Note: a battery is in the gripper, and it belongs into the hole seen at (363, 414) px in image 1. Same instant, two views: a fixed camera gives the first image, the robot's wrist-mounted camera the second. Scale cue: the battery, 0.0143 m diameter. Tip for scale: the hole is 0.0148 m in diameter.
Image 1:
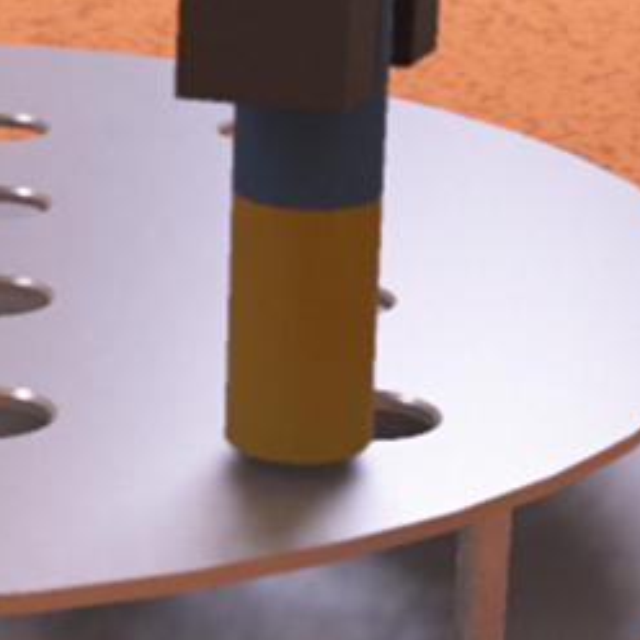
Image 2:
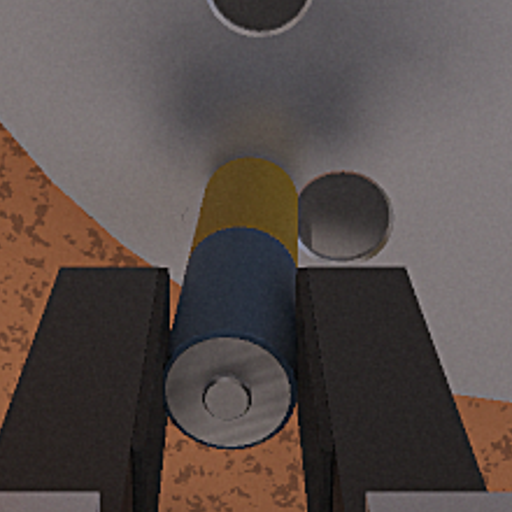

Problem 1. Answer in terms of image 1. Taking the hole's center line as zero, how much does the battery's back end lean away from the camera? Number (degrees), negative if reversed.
0
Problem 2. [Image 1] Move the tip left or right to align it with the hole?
Right
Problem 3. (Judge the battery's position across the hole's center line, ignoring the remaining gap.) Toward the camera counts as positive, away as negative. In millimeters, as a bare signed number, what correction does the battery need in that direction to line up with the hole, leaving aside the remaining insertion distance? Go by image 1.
-12.6
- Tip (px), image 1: [297, 440]
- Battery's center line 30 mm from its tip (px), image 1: [309, 137]
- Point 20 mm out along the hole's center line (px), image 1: [372, 222]
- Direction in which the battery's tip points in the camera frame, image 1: [-0.02, 0.95, 0.31]
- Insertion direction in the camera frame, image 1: [-0.02, 0.95, 0.31]
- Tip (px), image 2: [250, 200]
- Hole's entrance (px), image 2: [341, 219]
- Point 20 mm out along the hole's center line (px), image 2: [347, 281]
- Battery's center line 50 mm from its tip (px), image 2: [227, 393]
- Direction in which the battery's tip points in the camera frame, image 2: [0.07, -0.29, 0.95]
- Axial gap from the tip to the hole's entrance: 1.5 mm
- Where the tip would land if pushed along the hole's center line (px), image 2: [251, 196]
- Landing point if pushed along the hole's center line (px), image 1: [297, 455]
